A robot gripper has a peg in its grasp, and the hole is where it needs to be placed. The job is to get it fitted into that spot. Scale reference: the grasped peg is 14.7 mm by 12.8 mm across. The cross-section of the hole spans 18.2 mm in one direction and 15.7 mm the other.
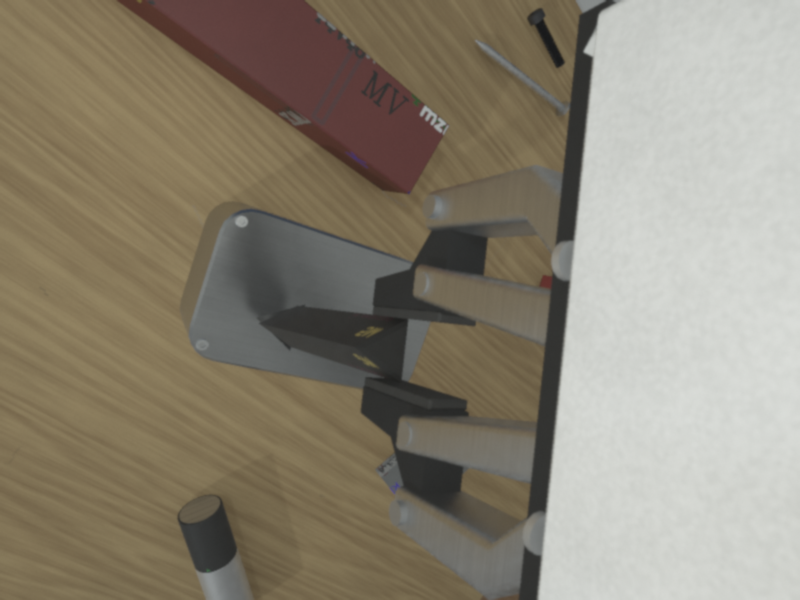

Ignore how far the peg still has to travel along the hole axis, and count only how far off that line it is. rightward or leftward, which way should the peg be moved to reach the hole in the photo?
rightward
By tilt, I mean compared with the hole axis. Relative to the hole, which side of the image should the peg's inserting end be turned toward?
Right
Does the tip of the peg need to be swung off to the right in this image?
Yes.
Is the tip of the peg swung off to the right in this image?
No.
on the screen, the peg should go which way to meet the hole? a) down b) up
a
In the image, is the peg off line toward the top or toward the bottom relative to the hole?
Toward the top
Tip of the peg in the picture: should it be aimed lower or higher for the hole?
higher
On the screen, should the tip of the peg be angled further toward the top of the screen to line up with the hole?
Yes
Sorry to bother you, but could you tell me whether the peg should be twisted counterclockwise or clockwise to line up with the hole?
Clockwise
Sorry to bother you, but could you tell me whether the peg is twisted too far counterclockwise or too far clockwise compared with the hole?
Counterclockwise
